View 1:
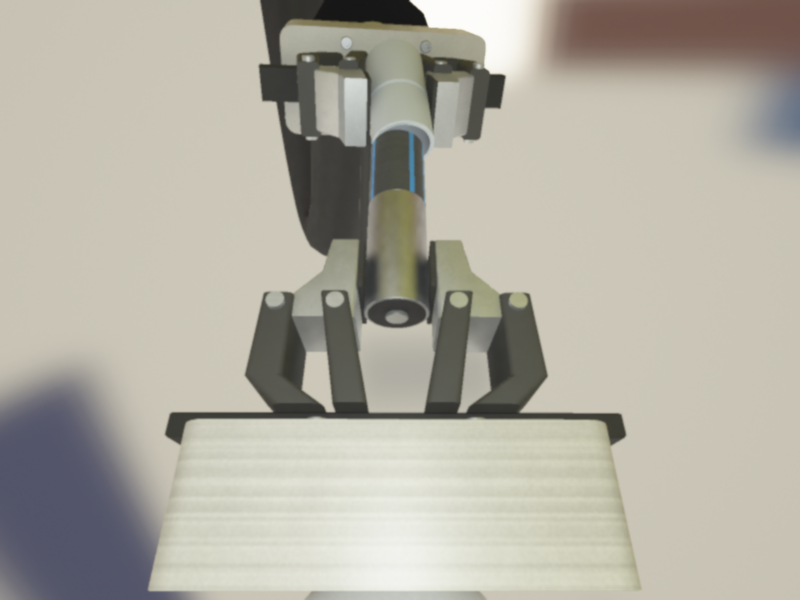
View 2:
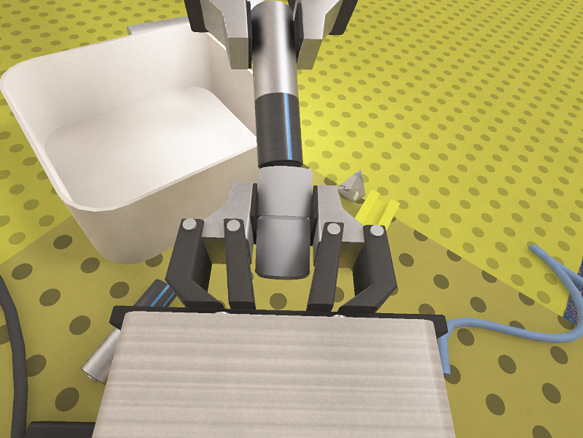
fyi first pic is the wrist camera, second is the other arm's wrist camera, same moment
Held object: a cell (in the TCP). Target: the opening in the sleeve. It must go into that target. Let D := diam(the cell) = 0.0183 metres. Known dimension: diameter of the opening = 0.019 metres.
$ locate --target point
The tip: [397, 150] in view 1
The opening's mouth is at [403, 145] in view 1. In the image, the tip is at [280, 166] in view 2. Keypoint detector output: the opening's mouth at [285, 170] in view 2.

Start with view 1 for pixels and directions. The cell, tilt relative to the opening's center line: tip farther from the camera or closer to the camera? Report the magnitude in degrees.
farther, 5°
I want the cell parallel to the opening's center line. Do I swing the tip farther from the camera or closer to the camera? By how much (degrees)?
closer, 5°
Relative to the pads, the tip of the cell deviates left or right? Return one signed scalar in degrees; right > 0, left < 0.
0
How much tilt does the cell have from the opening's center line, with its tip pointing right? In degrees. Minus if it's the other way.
5
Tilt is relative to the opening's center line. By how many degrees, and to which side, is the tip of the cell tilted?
5° to the right
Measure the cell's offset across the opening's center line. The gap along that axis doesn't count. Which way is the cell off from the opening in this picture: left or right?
left
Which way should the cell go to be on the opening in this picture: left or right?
right
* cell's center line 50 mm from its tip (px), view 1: [397, 269]
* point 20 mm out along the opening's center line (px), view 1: [408, 191]
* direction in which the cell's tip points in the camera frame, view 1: [0.00, -0.87, 0.50]
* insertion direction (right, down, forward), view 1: [-0.09, -0.90, 0.43]
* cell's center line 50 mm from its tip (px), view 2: [273, 49]
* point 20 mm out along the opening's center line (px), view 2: [287, 121]
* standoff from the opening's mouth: 1.6 mm
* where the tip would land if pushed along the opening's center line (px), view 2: [280, 170]
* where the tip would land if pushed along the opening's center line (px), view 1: [397, 146]
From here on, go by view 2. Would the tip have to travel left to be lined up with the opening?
no
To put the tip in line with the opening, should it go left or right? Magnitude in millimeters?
right, 2.1 mm
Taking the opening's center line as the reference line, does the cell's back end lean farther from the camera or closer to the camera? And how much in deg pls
farther, 4°
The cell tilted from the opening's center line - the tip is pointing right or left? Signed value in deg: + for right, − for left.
5
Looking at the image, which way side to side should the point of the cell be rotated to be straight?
Left
